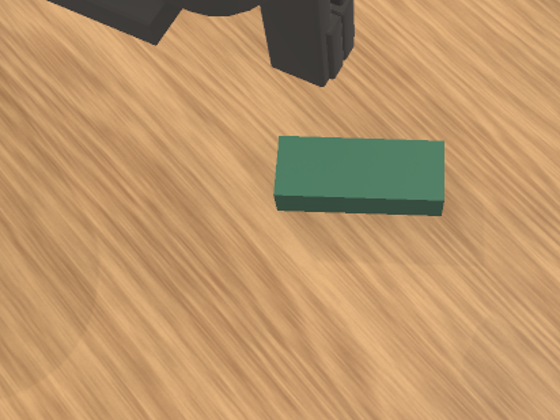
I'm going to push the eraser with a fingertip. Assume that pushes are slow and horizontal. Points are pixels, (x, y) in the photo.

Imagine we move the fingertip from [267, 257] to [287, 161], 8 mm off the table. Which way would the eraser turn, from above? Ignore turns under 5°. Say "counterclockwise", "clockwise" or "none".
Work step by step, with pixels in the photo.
In the photo, it goes mostly up.
The center of mass is at [360, 176].
The push's line passes left of the center of mass.
Pushing up, left of the center of mass, turns it clockwise.
Answer: clockwise
